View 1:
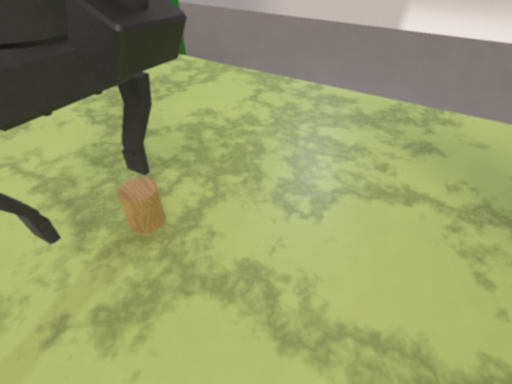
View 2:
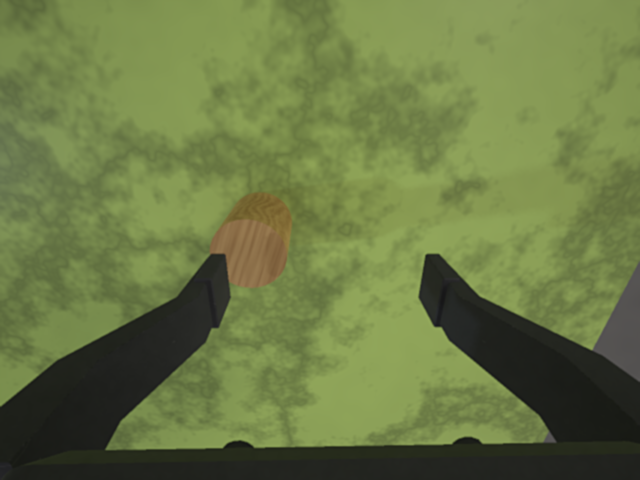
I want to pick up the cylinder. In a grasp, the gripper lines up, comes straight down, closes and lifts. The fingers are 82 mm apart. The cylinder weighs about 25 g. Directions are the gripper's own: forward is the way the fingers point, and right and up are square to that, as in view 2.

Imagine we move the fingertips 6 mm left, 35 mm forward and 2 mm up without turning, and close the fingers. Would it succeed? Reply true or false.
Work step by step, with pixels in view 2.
Open fingertips: (232, 238) and (389, 238)
Their height above the table: 22 mm
Way in: a finger hits the cylinder at (217, 235).
Answer: false

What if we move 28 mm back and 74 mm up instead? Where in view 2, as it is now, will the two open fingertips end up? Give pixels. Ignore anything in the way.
(170, 75) and (498, 81)
